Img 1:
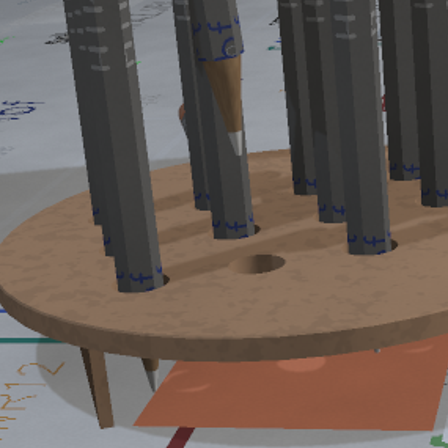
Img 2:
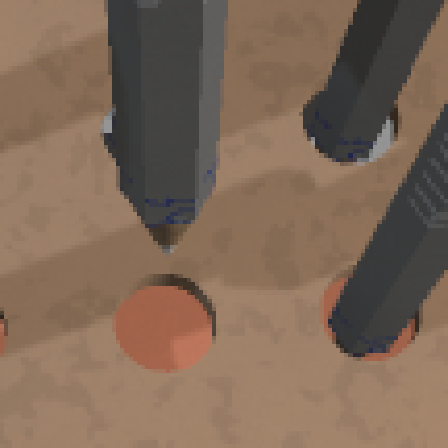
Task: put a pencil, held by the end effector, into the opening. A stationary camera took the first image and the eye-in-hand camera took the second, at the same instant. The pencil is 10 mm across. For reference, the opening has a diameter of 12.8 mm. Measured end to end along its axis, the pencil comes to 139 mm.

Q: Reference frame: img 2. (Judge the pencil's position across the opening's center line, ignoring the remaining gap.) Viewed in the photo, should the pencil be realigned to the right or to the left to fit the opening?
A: Right
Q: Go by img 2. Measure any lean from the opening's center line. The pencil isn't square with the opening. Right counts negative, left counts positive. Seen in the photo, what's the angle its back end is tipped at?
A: 4°
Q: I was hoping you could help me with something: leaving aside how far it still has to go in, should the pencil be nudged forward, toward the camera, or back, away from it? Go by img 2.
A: forward
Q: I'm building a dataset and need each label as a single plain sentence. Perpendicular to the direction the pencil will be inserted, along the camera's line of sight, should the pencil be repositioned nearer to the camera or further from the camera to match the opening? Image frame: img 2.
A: It should be repositioned nearer to the camera.
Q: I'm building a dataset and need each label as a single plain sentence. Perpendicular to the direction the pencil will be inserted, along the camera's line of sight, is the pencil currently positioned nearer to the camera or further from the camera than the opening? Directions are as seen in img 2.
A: It is positioned further from the camera.
